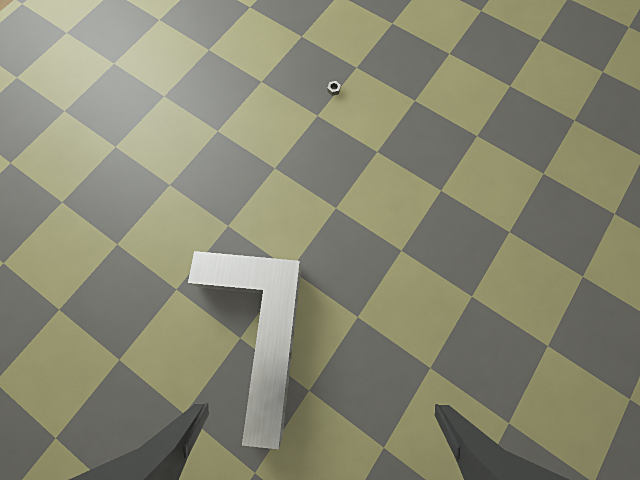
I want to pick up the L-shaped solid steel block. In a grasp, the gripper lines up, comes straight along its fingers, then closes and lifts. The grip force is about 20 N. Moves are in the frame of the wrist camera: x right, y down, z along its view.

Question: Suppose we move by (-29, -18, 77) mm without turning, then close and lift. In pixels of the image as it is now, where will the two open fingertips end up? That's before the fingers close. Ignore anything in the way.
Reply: (200, 323) and (349, 323)

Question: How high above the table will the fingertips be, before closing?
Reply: 18 mm

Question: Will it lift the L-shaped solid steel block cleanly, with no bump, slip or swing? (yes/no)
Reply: yes
